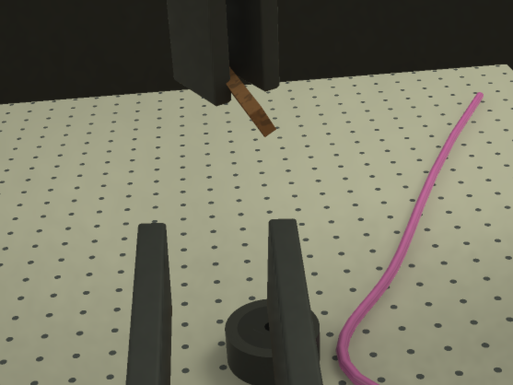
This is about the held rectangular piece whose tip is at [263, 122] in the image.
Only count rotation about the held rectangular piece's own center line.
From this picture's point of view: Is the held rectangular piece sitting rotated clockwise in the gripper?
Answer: no
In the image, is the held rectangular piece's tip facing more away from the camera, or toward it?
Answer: toward
